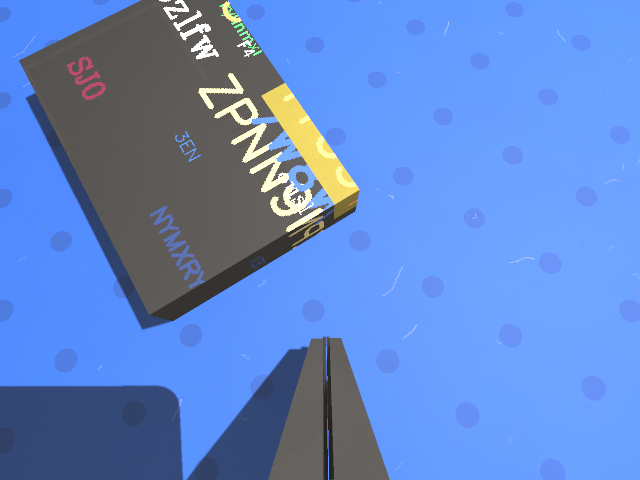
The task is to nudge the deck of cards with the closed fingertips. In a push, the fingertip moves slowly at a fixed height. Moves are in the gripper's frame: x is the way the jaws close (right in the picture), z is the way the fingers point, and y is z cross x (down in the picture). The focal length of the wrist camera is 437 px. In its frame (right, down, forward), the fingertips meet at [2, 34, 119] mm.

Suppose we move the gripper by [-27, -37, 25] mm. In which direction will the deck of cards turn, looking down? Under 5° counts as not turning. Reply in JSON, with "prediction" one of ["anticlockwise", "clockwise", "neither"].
{"prediction": "neither"}

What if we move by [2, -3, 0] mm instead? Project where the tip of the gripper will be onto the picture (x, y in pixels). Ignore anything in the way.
[334, 353]

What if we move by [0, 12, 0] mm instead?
[327, 401]
